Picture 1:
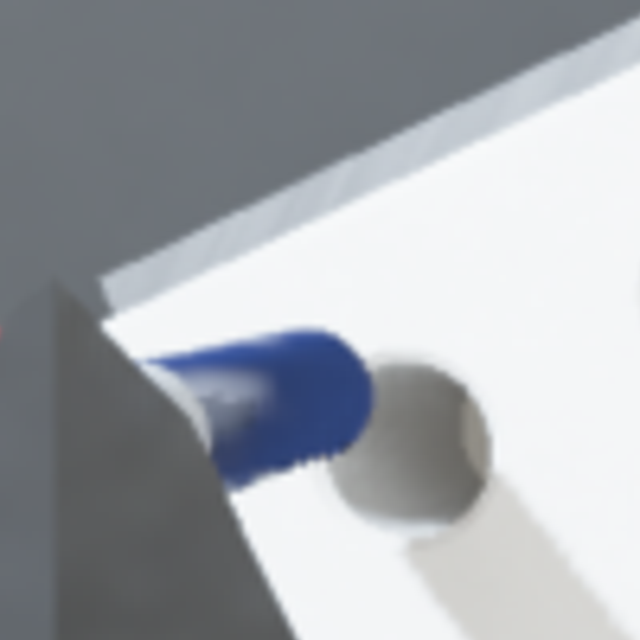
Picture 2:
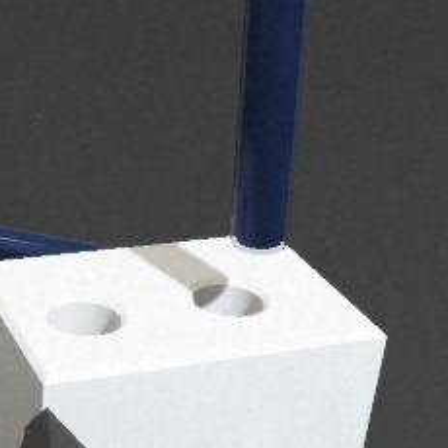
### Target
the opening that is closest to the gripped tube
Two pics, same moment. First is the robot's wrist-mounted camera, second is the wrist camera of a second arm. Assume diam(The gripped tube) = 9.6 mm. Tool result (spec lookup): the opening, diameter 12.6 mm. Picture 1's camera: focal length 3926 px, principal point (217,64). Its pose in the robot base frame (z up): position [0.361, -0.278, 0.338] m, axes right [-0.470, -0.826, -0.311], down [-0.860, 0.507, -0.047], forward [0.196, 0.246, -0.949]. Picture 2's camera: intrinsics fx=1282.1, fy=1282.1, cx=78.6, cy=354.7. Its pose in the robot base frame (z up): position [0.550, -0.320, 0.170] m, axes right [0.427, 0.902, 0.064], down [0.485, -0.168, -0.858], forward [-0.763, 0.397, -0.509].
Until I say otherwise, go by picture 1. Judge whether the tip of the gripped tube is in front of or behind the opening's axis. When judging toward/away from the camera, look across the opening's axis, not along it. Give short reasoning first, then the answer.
Picture 1: tip at (309,393), opening at (404,449)
Picture 2: tip at (258,244), opening at (228,296)
Let g be the gap along the axis, d the offset away from picture 1's camera, and s the offset downward in picture 1
s ≈ -4.8 mm
In picture 1 it looks 5.7 mm out along the axis: 0.27 g + 0.96 d + 0.03 s = 5.7
In picture 2 it looks 9.1 mm out along the axis: 0.89 g + 0.11 d + 0.45 s = 9.1
Solving: g = 12.3 mm, d = 2.6 mm
=> behind
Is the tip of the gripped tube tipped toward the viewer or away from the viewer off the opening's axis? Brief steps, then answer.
If it were straight, the gripped tube would be seen about 17° from end-on
It's seen about 14° from end-on
Its tail end leans 17 - 14 = 3° toward the viewer, so its tip points away from the viewer
=> away
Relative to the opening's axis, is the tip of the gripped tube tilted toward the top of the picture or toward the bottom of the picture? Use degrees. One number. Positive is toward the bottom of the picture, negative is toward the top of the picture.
-2
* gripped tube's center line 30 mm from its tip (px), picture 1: (197,425)
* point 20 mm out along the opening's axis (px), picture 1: (324,463)
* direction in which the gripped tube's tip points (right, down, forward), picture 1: [0.25, 0.02, 0.97]
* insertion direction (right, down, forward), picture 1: [0.31, 0.05, 0.95]
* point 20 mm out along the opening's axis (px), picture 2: (243,190)
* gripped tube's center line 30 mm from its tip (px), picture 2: (272,66)
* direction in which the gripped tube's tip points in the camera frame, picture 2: [0.00, 0.88, 0.48]
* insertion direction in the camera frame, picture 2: [-0.06, 0.86, 0.51]
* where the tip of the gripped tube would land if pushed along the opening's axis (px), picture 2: (248,310)
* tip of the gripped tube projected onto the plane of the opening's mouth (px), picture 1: (359,387)
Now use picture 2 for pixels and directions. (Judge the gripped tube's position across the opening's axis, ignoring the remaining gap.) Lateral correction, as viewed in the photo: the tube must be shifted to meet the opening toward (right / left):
Left
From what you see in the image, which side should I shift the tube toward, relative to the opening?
The left
